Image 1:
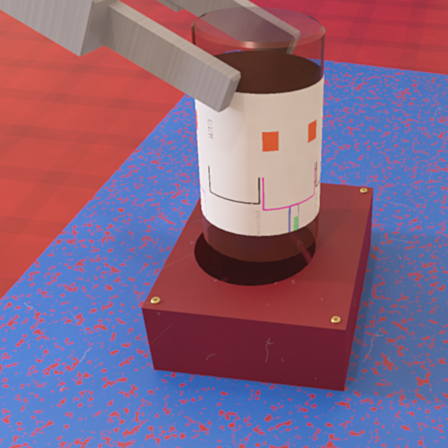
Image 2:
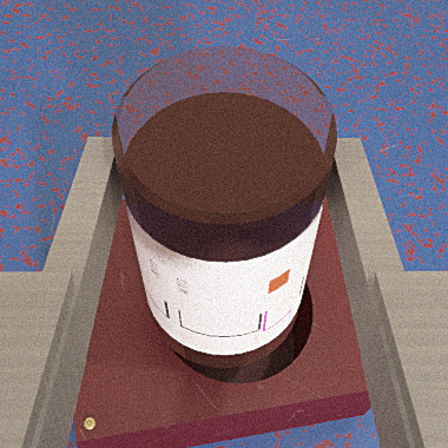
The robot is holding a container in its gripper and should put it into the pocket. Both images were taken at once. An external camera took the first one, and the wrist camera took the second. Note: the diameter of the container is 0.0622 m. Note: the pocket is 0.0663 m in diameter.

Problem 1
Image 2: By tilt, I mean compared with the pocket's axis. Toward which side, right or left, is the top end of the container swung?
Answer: left

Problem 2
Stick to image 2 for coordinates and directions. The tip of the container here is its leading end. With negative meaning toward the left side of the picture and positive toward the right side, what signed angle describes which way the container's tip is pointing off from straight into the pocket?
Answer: +6°

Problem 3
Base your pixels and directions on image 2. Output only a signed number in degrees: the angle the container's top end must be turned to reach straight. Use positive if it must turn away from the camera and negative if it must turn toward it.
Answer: 2

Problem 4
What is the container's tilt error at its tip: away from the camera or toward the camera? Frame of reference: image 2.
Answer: The tip is off by 2° away from the camera.

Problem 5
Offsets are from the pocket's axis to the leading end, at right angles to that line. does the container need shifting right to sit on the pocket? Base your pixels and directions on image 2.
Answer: yes

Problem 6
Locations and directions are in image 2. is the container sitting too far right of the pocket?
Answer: no
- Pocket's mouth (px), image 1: (255, 246)
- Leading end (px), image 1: (261, 232)
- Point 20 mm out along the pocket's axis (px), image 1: (253, 216)
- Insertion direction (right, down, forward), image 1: [-0.04, 0.79, 0.61]
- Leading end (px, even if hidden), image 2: (224, 295)
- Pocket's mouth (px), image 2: (236, 304)
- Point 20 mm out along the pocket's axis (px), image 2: (242, 284)
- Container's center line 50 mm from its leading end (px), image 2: (224, 236)
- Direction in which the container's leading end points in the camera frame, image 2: [-0.02, 0.58, 0.82]
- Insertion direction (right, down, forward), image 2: [-0.12, 0.57, 0.81]
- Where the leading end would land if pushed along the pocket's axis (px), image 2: (222, 300)
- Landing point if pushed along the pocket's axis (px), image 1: (262, 240)

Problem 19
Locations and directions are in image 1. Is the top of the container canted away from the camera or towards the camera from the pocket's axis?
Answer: Away

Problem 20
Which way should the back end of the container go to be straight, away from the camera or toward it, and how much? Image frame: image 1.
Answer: Toward the camera, 5 degrees.
